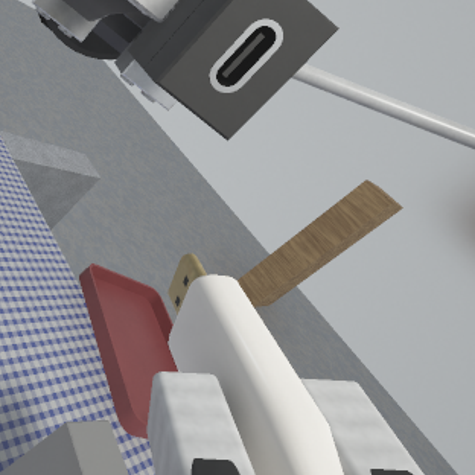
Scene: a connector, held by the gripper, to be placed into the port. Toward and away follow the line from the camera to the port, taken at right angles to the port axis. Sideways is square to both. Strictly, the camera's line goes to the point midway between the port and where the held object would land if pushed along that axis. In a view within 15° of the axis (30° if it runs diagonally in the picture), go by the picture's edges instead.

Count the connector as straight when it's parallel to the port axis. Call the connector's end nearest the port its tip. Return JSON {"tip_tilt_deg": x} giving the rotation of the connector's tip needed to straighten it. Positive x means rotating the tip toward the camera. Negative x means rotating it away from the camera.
{"tip_tilt_deg": -9}

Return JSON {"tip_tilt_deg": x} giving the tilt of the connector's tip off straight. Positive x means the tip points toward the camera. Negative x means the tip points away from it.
{"tip_tilt_deg": 9}

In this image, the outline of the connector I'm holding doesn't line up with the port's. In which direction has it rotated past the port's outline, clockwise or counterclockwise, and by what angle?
Counterclockwise, 27°.

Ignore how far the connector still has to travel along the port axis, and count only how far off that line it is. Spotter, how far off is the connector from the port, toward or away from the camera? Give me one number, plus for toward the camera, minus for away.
-21.8 mm

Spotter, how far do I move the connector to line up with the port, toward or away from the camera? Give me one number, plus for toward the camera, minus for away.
+21.8 mm

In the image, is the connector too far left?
Yes

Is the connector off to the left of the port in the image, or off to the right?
It's off to the left.
